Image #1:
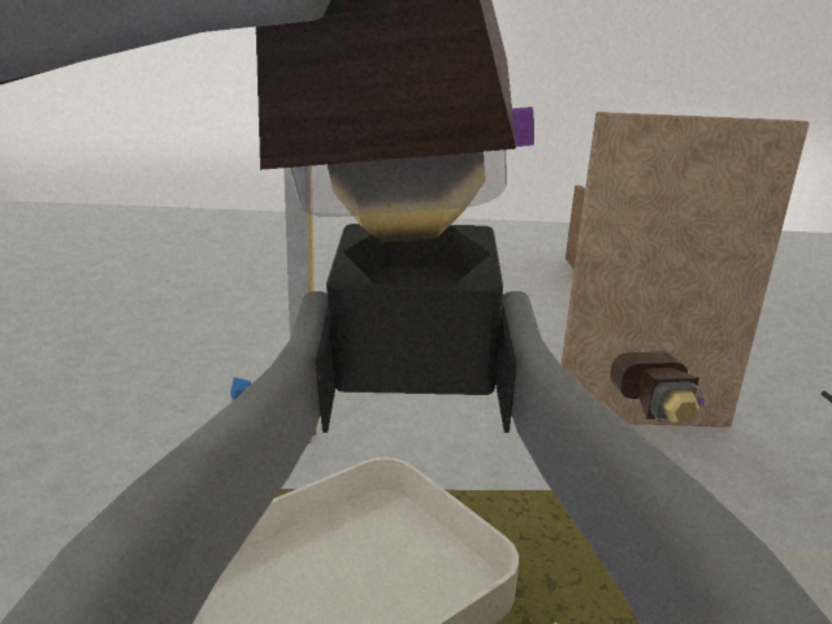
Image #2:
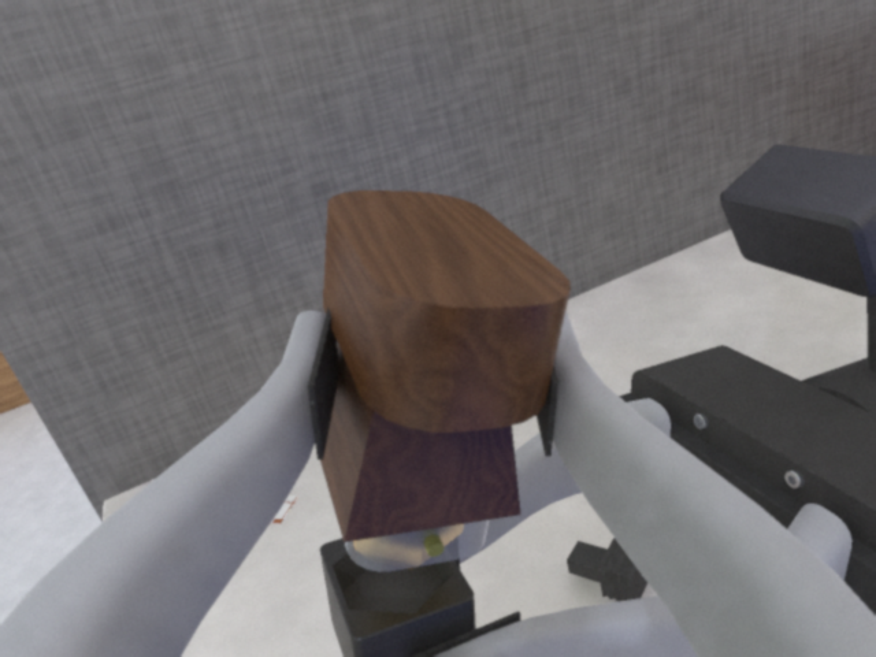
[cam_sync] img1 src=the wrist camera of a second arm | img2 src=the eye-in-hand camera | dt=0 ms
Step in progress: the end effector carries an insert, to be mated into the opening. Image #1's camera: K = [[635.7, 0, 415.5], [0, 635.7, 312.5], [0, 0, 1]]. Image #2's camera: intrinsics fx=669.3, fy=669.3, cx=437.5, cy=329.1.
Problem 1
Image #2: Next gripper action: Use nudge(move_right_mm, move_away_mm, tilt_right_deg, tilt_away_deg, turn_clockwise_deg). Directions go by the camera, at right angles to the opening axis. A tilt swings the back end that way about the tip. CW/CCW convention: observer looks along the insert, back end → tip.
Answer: nudge(-2.2, 0.2, -10, 5, -3)
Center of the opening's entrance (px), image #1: [416, 252]
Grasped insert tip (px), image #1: [412, 214]
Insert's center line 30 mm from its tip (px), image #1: [387, 50]
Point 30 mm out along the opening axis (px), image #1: [416, 95]
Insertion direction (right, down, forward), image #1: [0.00, 0.85, 0.53]
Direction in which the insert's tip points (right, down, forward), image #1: [0.13, 0.76, 0.64]
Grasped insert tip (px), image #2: [398, 537]
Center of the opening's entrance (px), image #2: [392, 568]
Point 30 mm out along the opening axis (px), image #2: [380, 460]
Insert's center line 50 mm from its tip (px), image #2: [423, 343]
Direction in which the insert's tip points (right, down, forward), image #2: [-0.12, 0.89, 0.44]
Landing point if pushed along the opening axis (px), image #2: [402, 567]
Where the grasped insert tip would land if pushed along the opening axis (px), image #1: [412, 257]

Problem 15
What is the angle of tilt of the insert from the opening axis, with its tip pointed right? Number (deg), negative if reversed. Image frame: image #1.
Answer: 7.2

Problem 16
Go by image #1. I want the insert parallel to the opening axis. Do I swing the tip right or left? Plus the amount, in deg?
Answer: Left, 7.2°

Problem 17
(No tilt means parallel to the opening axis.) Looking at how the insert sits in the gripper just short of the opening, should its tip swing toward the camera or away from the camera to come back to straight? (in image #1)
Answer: Its tip should swing 8.4° toward the camera.

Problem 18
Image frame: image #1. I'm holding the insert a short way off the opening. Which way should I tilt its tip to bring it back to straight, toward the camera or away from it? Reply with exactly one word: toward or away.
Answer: toward
